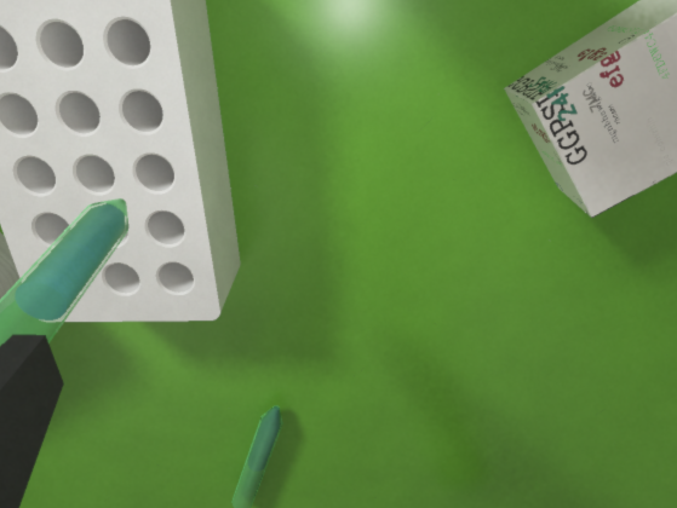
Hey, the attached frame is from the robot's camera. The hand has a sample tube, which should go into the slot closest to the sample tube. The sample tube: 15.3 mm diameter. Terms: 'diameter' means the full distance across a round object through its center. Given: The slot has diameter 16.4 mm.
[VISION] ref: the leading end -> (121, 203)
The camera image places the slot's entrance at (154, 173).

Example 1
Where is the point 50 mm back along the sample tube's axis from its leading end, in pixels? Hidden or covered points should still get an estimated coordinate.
(51, 288)
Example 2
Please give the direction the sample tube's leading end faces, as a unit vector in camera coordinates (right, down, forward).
[0.00, -0.52, 0.85]
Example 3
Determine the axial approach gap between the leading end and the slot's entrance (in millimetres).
32.6 mm
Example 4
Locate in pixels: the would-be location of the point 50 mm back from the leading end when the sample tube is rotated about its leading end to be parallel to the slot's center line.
(41, 273)
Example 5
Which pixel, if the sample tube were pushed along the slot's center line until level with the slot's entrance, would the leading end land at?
(154, 174)
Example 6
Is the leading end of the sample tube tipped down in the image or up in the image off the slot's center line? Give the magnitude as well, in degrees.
Up, 5.8°
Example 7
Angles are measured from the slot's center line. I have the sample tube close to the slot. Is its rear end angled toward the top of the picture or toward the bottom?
Bottom
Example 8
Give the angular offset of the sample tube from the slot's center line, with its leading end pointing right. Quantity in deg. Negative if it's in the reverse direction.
-1.5
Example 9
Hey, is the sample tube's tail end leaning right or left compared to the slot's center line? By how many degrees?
Right, 1.5°
